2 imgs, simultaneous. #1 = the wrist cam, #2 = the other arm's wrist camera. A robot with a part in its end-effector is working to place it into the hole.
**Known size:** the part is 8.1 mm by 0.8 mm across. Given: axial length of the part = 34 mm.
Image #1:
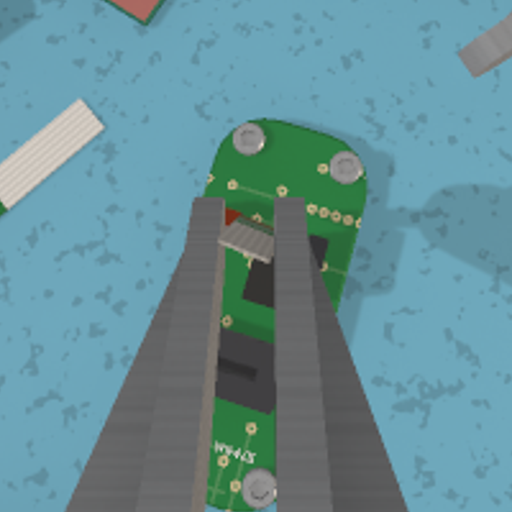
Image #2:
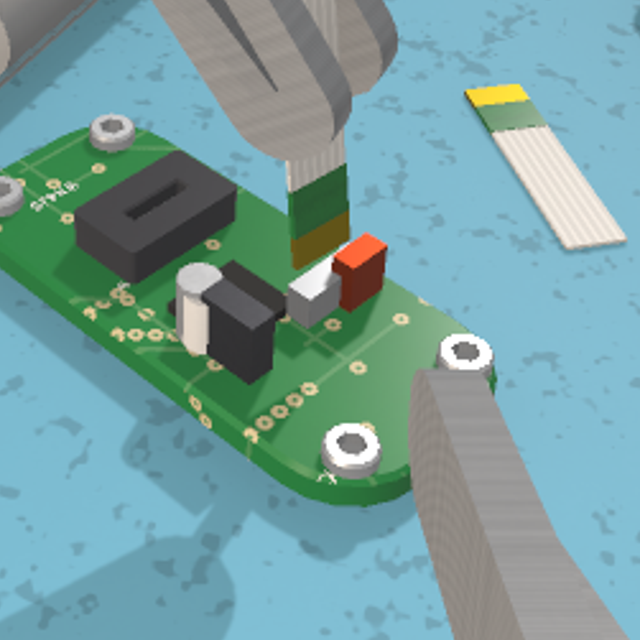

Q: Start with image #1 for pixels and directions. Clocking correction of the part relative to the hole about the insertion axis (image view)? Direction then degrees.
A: CCW 5 deg
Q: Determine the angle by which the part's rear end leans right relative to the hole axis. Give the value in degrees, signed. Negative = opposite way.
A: -3
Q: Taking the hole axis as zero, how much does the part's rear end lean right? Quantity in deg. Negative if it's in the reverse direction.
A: -3
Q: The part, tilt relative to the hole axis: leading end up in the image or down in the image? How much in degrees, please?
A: Up, 8°
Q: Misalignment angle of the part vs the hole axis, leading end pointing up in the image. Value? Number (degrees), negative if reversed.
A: 8
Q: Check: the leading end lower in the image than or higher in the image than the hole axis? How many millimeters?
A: Higher, 24.0 mm
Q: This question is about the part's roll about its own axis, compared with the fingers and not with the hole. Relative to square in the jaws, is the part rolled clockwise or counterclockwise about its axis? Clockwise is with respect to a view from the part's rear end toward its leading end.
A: Clockwise
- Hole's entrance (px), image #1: [230, 367]
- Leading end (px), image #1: [261, 225]
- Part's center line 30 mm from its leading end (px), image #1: [245, 246]
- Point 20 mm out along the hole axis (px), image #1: [222, 382]
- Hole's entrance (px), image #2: [156, 199]
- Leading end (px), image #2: [321, 253]
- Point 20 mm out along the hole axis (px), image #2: [157, 63]
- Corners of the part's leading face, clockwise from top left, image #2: [292, 267], [345, 236], [350, 239], [297, 270]
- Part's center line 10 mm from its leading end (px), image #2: [317, 177]
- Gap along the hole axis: 5.9 mm
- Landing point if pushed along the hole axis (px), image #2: [318, 293]
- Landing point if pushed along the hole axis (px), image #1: [262, 226]
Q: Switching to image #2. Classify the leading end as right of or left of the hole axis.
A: Right
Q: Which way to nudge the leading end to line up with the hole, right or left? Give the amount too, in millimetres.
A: Left, 19.4 mm
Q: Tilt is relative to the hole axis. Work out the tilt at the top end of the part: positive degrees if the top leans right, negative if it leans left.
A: -6°
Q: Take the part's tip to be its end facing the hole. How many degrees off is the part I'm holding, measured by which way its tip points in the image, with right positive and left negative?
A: 6°
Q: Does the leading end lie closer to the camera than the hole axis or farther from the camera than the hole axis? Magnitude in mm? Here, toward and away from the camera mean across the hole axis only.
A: Closer, 15.2 mm
